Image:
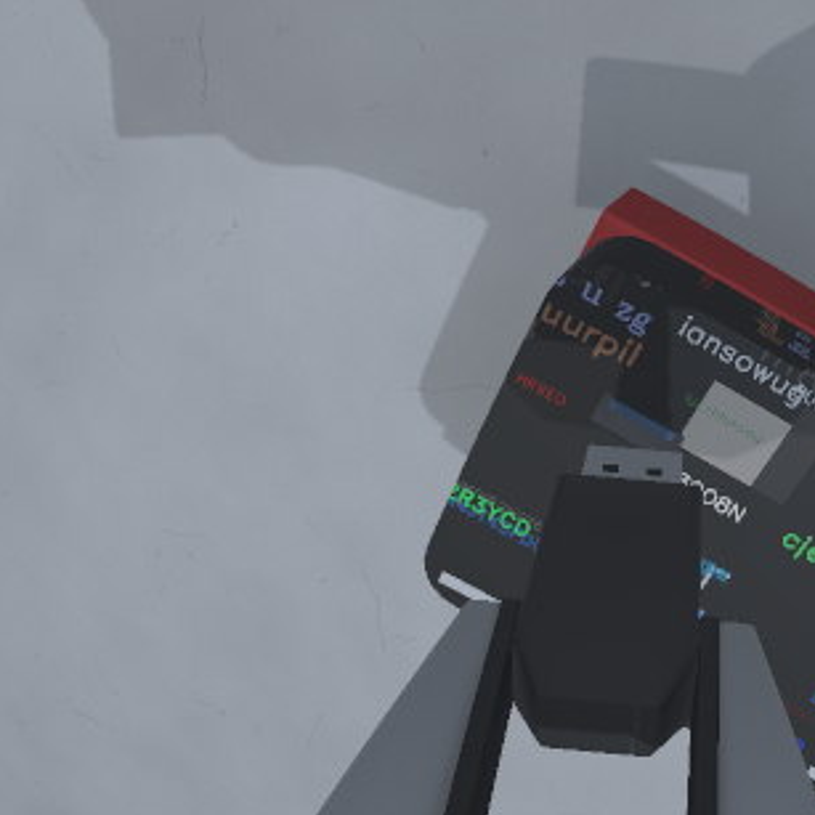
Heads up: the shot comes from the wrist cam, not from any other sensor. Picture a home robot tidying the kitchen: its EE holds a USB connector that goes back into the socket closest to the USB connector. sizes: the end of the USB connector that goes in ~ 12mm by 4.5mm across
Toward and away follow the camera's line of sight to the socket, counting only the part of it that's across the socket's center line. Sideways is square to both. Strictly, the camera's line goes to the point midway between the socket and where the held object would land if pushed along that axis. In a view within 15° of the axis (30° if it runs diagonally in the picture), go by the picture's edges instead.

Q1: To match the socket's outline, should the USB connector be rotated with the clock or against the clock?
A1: with

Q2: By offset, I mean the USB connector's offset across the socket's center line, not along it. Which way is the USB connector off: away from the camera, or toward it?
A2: away

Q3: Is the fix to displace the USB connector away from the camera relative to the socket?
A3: No

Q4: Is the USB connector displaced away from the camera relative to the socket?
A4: Yes

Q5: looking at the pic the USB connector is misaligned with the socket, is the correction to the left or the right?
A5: to the left

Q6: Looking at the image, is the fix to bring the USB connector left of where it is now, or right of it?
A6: The fix is to bring it left.

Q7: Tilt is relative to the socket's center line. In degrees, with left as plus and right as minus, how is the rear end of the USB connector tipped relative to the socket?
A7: -8°

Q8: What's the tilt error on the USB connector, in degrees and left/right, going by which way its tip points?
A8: 8° left
